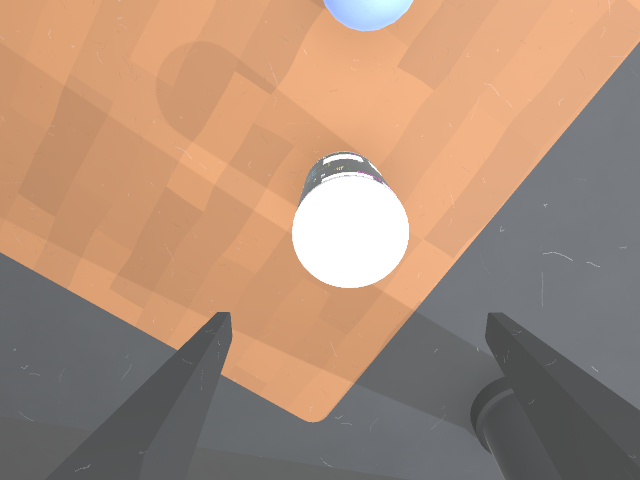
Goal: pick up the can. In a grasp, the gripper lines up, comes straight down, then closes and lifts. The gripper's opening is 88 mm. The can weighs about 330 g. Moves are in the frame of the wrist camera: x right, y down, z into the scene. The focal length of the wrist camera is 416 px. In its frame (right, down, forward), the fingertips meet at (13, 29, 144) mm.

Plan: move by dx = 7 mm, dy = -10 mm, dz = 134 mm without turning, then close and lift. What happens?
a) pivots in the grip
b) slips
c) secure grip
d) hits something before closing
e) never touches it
b

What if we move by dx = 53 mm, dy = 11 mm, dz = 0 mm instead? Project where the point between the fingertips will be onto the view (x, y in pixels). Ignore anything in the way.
(511, 355)

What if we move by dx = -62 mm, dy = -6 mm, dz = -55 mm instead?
(92, 348)
